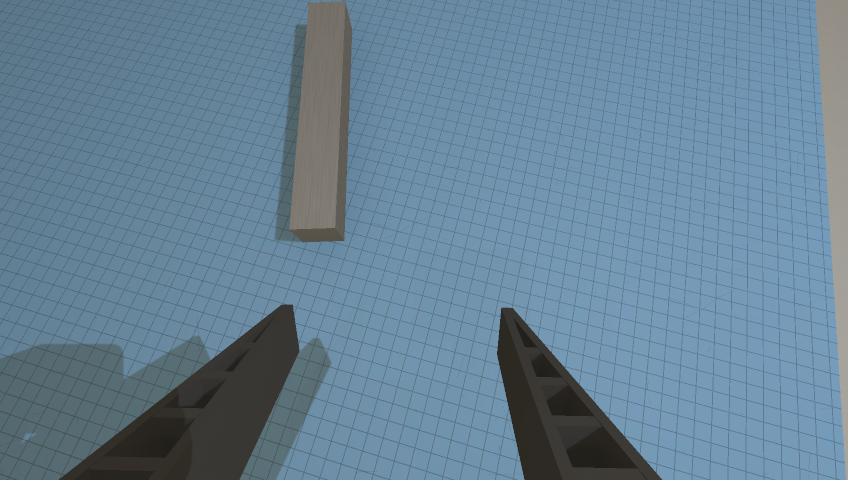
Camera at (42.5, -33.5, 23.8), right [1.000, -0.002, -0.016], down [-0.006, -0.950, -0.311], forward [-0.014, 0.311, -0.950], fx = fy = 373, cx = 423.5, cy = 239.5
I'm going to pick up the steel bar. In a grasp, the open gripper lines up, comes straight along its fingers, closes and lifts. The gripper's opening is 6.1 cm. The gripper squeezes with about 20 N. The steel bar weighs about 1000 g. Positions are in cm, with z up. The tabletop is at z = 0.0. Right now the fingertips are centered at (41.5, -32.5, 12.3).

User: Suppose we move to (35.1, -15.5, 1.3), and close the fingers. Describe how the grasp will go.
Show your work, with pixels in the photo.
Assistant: Open fingertips: (285, 102) and (368, 103)
Their height above the table: 1.3 cm
Way in: clear.
The fingers overlap it by 2.4 cm from their tips.
Width at the pads: 2.9 cm
Once gripped, the pads press on it head-on.
Weight: about 1000 g
Center of mass: (325, 114)
The pads can hold that.
Answer: It's held firmly, and lifts cleanly.
